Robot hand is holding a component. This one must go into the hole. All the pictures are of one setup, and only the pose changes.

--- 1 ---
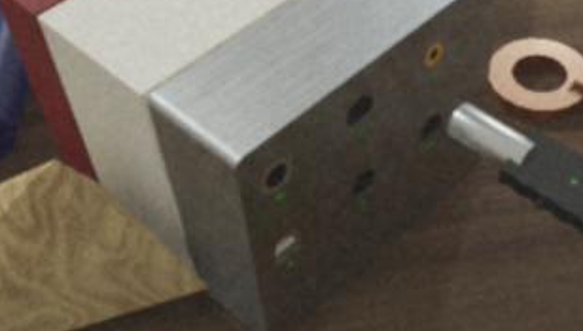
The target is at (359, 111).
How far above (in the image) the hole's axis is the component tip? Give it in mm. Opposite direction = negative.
11.9

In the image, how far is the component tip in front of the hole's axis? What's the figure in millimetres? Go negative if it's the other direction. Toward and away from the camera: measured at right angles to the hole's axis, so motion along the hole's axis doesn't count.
-6.4

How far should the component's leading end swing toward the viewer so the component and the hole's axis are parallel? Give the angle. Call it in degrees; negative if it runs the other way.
-6

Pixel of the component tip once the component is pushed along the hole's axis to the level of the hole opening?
(395, 79)

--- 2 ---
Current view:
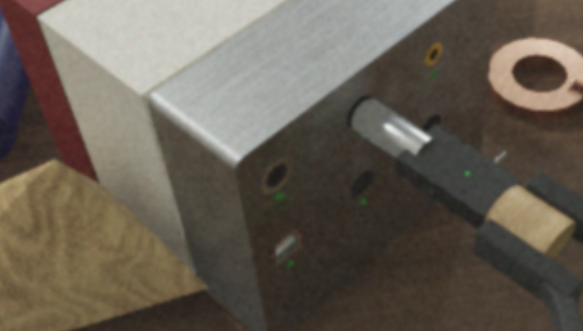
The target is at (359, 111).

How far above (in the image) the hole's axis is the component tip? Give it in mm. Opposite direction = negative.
0.0

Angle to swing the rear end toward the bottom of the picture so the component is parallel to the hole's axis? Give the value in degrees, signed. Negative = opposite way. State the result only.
0

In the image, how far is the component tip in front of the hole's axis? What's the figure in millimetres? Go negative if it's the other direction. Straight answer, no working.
0.0

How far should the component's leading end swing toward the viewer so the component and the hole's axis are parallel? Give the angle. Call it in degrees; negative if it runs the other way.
0

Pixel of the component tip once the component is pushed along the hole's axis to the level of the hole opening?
(359, 111)

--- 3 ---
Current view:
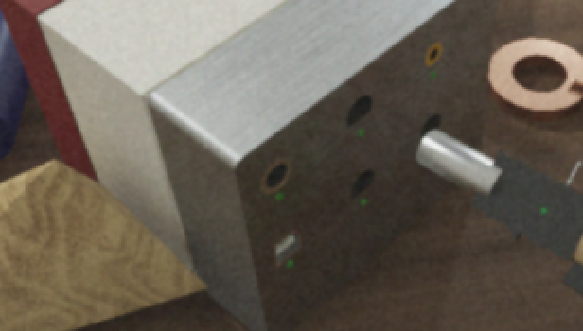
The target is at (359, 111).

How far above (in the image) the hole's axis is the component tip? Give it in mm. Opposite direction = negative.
2.1

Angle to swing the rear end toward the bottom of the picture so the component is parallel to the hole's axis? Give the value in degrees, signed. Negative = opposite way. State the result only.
4

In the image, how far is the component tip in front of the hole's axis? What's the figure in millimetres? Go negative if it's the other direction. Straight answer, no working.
1.5

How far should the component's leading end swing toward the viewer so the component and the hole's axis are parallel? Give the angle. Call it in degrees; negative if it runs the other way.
-3

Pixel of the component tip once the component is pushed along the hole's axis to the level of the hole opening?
(361, 103)

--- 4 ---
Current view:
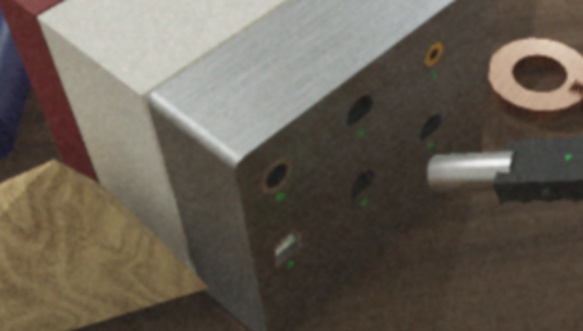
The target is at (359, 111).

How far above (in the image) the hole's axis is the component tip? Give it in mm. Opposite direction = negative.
-2.5

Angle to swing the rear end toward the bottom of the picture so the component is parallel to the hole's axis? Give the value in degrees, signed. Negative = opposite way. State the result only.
32

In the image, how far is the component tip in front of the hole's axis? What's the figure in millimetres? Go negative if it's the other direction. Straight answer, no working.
1.0

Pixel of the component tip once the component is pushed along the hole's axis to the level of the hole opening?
(352, 118)
